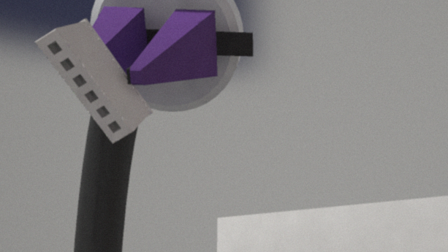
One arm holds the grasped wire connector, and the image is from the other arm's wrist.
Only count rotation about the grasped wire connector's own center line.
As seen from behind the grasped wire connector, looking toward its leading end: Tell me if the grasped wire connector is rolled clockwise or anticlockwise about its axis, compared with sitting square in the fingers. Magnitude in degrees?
31° clockwise
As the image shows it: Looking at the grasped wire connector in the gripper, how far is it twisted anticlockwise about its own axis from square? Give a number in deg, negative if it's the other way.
31
